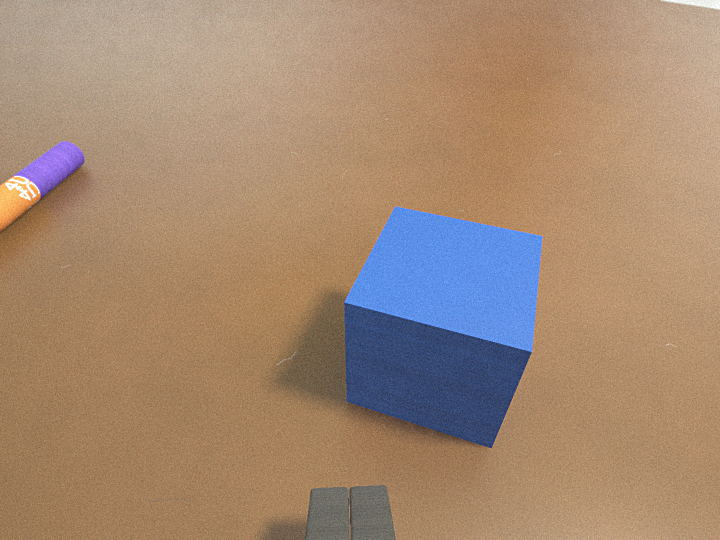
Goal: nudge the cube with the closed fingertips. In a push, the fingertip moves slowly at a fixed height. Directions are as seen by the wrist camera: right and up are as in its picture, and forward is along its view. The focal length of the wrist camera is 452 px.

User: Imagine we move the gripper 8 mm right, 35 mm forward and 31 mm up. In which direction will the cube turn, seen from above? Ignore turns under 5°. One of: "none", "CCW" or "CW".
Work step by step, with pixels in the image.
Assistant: The push goes from (349, 498) to (376, 347).
In the image, it goes mostly up.
The center of mass is at (441, 321). Projected to the push's height, it's at (440, 326).
The push's line passes left of the center of mass.
Pushing up, left of the center of mass, turns it clockwise.
Answer: CW

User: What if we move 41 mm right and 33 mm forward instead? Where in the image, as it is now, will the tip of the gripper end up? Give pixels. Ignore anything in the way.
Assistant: (478, 446)

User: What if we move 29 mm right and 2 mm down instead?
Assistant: (466, 507)

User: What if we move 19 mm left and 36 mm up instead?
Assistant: (274, 354)
